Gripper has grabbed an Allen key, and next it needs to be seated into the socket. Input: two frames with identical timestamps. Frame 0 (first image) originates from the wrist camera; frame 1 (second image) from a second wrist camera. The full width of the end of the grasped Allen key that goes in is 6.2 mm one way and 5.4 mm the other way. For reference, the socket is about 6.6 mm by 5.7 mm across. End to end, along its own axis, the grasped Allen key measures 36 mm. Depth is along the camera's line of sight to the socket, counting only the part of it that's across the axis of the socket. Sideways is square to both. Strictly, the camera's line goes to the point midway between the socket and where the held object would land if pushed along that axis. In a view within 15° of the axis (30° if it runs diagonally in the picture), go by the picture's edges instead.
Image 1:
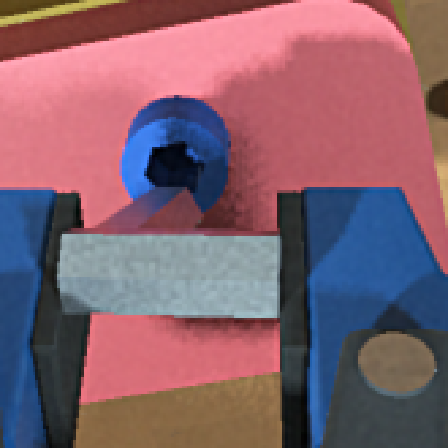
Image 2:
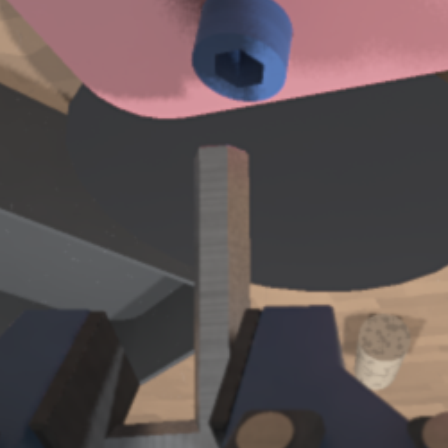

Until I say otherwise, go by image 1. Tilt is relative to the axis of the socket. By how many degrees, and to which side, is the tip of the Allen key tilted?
6° to the right
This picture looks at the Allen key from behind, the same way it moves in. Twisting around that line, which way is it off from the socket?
Clockwise.
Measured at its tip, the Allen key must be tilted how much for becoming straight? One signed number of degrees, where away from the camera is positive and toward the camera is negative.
-16°
